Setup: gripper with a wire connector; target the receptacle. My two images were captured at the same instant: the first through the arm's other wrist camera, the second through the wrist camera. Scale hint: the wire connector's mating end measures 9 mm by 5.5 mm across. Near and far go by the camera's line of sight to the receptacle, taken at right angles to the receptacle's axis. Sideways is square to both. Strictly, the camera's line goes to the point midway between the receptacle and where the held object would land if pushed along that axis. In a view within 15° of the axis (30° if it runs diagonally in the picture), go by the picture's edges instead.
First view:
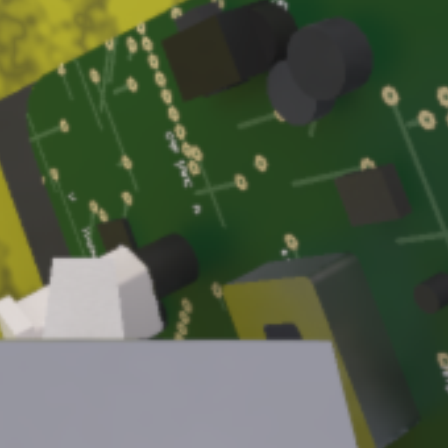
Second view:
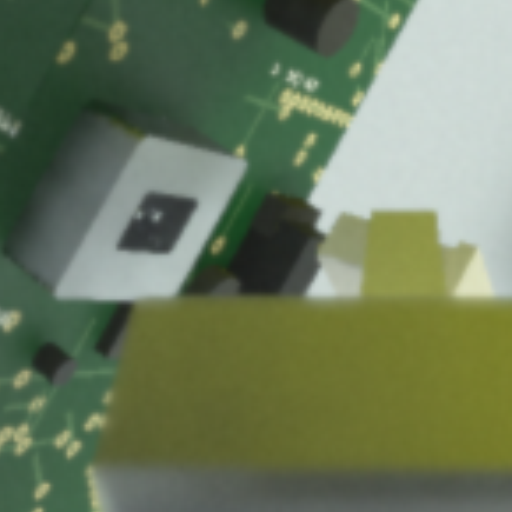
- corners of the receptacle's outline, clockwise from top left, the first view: (261, 324), (296, 322), (329, 408), (292, 406)
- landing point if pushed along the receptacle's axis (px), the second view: (251, 197)
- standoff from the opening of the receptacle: 12.2 mm
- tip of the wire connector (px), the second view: (339, 255)
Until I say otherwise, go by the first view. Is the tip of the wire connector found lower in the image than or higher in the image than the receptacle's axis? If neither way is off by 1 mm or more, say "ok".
higher
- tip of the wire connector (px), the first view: (144, 287)
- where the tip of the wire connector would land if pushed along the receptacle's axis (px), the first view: (225, 247)
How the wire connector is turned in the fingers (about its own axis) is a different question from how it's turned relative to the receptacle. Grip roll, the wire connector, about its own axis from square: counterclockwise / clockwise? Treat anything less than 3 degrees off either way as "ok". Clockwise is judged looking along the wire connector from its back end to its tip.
counterclockwise
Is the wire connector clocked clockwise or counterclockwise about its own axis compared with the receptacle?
clockwise
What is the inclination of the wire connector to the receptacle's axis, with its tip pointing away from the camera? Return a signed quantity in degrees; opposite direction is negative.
-14
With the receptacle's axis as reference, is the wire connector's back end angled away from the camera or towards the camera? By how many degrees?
away, 14 degrees
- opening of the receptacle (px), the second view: (159, 223)
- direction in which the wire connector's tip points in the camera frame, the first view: [0.86, -0.38, 0.35]
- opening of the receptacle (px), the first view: (294, 365)
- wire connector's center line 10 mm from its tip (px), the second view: (423, 284)
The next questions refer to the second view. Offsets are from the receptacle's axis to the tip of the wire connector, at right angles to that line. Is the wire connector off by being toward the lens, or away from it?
Away from the lens, 13.0 mm.
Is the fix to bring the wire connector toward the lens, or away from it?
Toward the lens, 13.0 mm.
